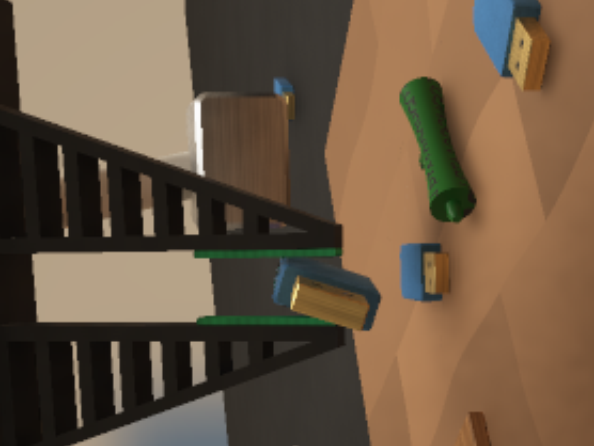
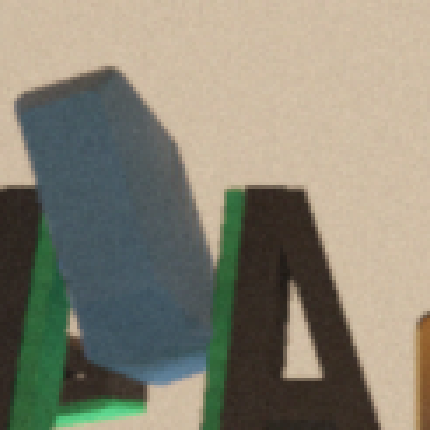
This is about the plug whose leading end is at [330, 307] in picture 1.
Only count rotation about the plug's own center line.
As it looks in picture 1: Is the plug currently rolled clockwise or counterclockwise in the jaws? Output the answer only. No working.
clockwise
